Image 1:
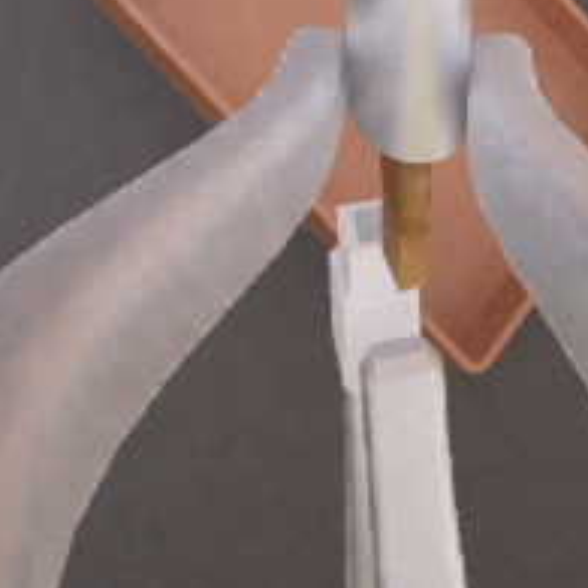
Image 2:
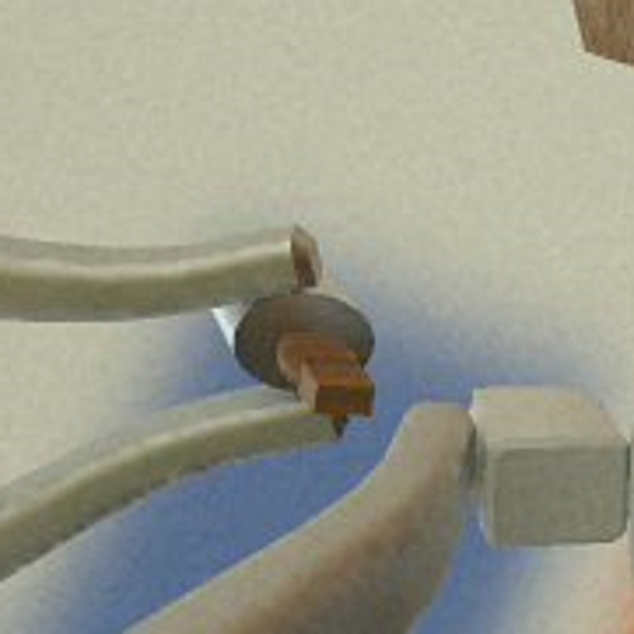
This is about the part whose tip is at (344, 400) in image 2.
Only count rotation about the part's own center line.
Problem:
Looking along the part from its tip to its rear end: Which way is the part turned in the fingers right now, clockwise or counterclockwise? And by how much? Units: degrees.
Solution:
Clockwise, 21°
